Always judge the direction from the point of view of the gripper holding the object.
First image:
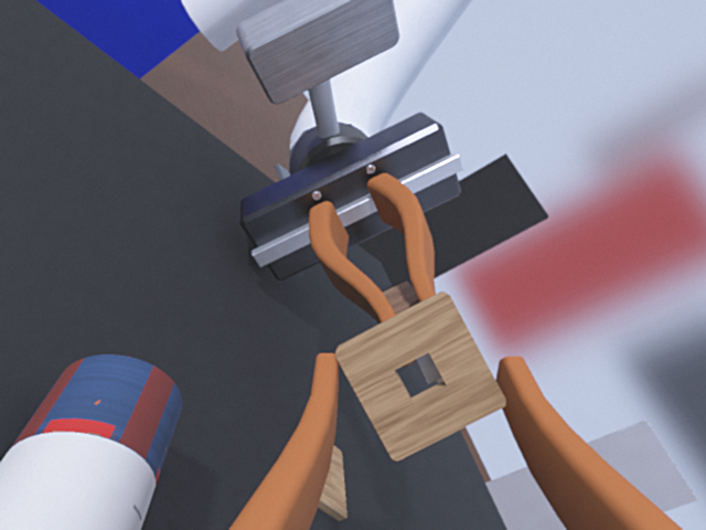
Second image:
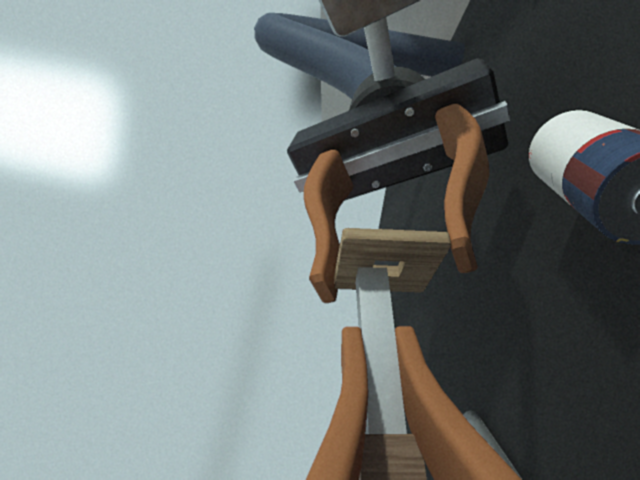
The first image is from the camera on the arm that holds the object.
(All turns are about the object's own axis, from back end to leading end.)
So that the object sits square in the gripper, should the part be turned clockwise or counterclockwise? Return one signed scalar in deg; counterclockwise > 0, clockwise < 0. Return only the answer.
-29
